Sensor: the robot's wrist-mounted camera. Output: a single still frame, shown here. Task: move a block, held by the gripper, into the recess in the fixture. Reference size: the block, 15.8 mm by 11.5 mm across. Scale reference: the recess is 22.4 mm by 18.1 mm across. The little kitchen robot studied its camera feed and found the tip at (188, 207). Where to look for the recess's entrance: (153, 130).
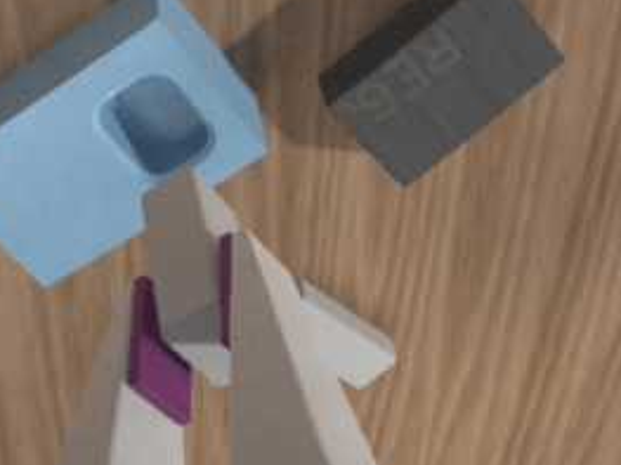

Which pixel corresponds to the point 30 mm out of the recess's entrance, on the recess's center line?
(154, 208)
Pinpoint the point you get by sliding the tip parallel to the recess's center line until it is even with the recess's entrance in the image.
(182, 116)
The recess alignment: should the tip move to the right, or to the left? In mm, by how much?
6 mm left
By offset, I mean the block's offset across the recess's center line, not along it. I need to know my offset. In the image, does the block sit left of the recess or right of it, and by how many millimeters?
Right of it, 6 mm
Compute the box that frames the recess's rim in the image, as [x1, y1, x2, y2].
[97, 79, 209, 178]
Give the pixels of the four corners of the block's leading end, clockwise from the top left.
(136, 196), (188, 161), (239, 217), (189, 251)
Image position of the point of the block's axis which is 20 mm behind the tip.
(203, 272)
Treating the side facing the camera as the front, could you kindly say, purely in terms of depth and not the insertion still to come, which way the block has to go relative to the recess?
Toward the back
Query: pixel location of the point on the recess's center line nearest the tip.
(154, 222)
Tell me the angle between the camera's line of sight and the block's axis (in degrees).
33.4
